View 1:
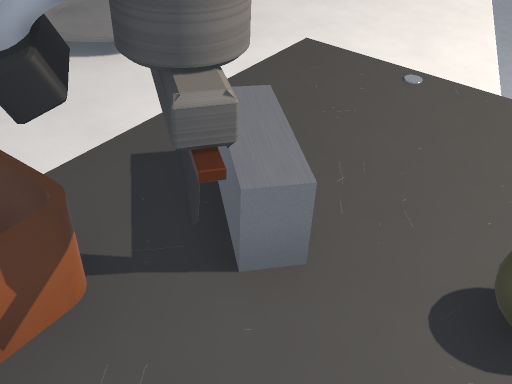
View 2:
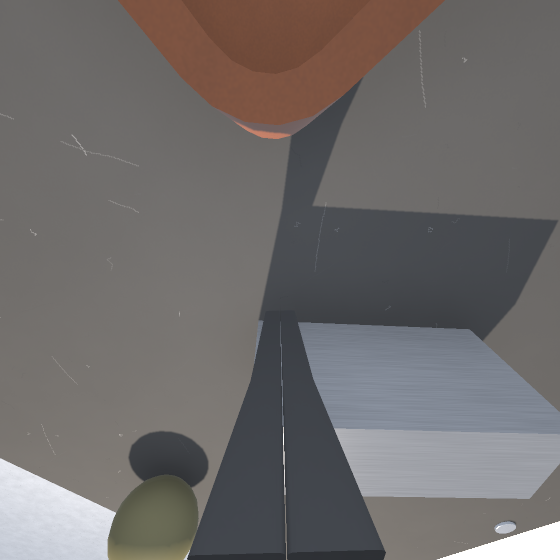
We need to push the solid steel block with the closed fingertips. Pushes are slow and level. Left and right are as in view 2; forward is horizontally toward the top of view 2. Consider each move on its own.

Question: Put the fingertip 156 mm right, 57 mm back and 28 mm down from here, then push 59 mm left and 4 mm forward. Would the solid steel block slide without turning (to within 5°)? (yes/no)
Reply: yes

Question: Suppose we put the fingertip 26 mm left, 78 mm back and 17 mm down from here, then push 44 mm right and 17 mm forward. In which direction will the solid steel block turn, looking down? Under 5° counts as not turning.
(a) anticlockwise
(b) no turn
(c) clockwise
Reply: c

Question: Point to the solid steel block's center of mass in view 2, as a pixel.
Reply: (376, 398)

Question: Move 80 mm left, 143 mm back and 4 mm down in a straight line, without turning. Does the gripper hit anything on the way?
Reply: Yes

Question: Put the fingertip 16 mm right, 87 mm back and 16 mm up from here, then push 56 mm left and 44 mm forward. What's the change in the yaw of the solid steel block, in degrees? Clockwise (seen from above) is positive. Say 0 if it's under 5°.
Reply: 10

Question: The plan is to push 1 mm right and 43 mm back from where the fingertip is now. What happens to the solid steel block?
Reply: It slides, and turns counterclockwise by about 15° (seen from above).

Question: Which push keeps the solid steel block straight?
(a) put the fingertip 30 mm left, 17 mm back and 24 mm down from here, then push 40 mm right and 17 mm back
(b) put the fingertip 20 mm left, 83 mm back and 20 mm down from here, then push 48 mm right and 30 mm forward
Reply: (a)

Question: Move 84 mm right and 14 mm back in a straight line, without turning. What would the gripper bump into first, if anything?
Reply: Nothing

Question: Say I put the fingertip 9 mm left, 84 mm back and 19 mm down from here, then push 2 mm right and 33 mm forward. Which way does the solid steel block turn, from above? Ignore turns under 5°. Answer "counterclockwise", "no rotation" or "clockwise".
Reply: clockwise

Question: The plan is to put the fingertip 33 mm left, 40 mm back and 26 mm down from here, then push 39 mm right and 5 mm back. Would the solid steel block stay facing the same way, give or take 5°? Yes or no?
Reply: Yes

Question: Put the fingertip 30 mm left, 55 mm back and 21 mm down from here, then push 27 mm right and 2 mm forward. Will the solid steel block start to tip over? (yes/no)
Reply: no

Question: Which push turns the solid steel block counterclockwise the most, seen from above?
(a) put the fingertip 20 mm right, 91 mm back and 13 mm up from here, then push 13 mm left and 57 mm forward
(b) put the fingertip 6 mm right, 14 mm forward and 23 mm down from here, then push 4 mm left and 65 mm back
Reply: (b)

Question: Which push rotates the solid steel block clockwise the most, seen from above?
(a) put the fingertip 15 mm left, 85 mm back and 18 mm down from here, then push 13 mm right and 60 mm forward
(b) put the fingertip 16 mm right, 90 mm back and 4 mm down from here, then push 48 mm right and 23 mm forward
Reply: (a)
